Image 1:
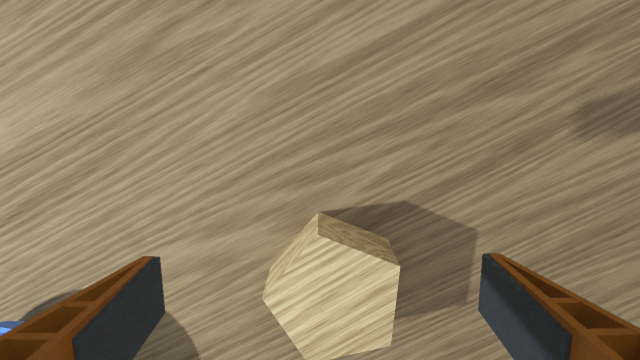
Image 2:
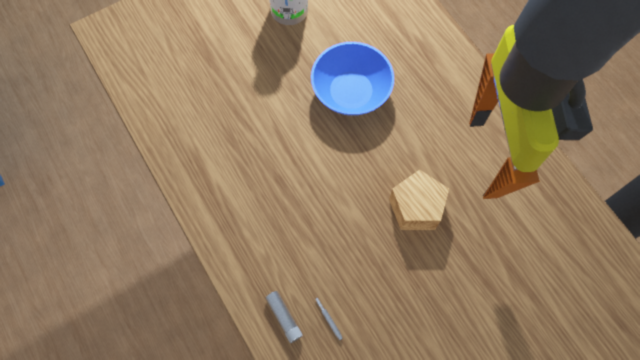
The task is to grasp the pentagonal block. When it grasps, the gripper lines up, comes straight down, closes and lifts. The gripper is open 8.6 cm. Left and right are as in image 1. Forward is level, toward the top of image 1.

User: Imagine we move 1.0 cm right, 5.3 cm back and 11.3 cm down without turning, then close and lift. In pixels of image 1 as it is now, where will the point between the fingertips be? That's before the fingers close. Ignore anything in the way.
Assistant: [337, 279]

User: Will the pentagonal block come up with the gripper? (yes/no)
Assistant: yes
